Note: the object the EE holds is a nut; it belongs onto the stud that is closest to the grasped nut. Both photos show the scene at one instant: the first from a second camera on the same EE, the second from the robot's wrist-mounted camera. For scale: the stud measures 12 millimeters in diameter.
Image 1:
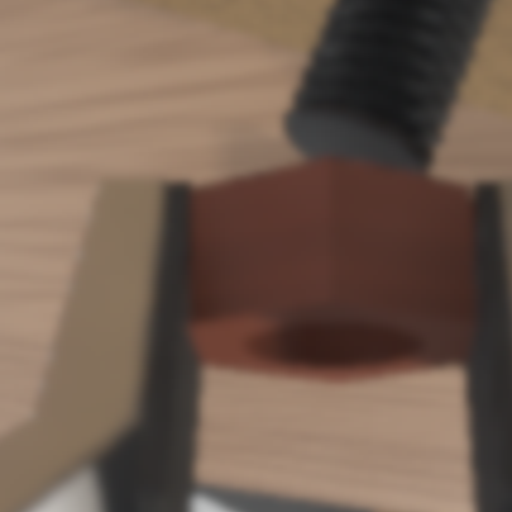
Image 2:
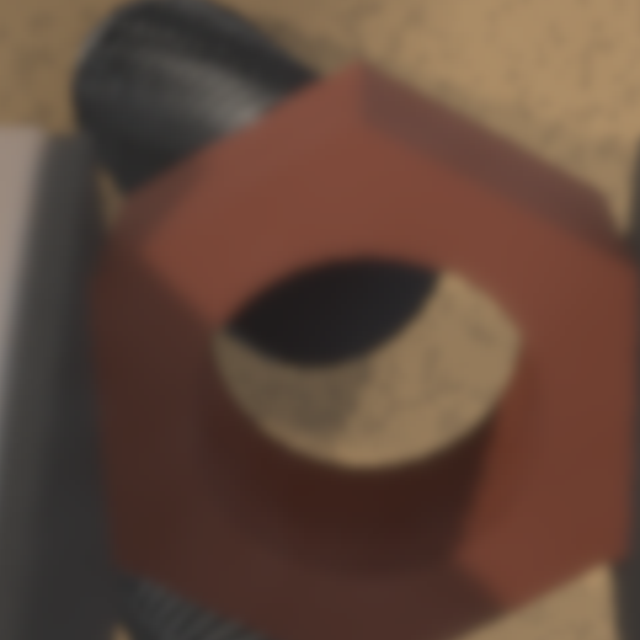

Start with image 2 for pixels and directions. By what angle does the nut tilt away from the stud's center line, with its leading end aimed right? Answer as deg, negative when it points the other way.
20
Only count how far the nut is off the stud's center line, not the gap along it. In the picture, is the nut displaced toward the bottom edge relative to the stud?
Yes
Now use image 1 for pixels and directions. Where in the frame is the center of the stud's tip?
x=353, y=153
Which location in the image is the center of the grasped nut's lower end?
x=333, y=210
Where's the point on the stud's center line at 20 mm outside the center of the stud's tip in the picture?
x=256, y=398
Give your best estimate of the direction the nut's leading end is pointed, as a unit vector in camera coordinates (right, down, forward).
[0.00, -0.93, 0.38]
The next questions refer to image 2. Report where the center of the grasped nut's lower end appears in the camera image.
x=366, y=322
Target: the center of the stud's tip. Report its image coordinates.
x=332, y=250
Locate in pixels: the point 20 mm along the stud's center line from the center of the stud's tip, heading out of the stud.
x=524, y=442
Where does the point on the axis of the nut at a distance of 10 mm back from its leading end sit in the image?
x=366, y=420
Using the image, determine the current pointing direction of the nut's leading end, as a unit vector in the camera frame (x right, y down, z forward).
[0.00, -0.42, 0.91]
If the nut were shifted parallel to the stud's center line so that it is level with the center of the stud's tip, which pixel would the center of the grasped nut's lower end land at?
x=324, y=278
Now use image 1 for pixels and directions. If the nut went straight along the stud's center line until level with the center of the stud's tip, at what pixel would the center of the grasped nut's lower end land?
x=358, y=148
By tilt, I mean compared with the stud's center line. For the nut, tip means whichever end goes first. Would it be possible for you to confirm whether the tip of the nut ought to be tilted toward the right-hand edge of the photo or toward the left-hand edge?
It ought to be tilted toward the right-hand edge.
